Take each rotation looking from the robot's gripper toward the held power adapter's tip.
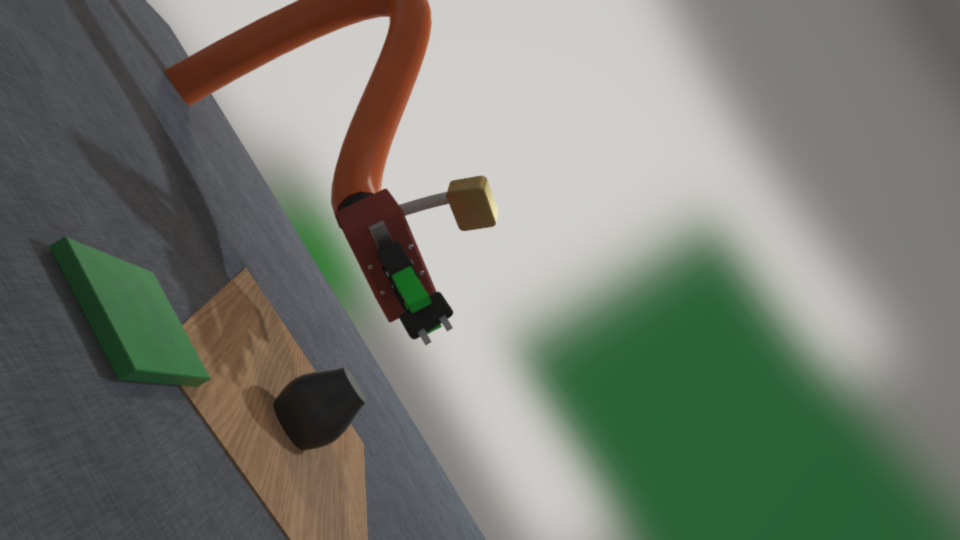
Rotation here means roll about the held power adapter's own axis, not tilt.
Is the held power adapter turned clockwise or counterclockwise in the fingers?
Clockwise
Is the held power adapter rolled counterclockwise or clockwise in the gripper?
Clockwise
